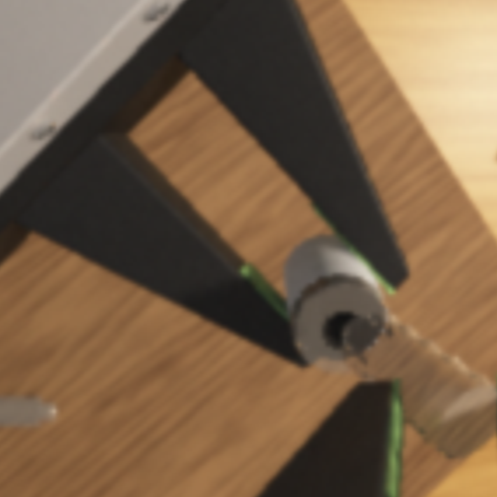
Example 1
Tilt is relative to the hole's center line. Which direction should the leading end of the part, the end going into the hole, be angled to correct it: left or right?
right
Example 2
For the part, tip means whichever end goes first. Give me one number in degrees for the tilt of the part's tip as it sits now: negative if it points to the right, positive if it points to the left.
+13°
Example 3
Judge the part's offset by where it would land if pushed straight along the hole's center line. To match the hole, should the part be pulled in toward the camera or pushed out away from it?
Pushed out
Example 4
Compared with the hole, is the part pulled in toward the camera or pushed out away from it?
Pulled in
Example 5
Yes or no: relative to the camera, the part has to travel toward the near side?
No
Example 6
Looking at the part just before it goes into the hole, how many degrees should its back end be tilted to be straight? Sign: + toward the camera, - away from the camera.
-6°
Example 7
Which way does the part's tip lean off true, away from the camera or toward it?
Away
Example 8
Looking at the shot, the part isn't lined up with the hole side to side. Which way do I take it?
Left
